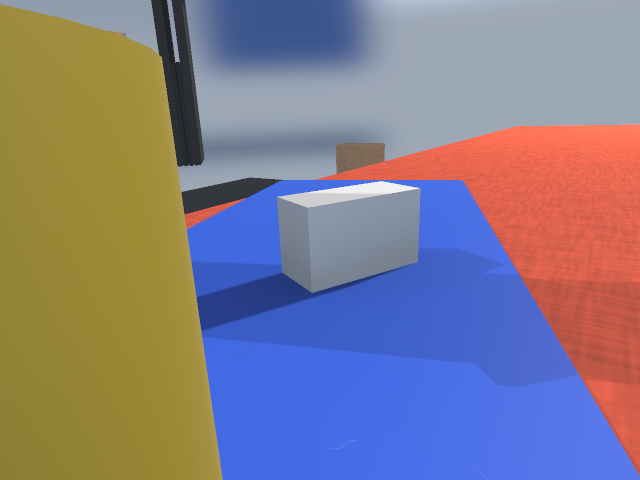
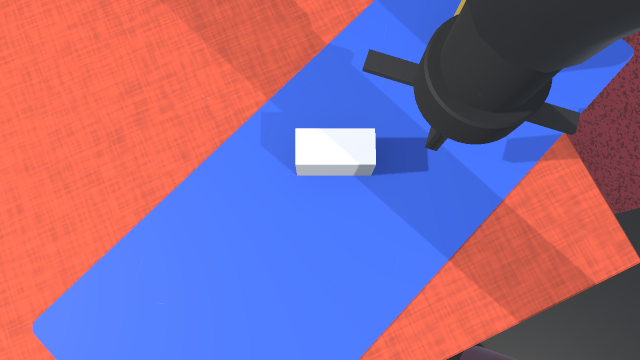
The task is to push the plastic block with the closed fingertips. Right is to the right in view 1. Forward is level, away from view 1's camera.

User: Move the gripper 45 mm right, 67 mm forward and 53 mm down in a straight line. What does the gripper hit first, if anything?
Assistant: The plastic block
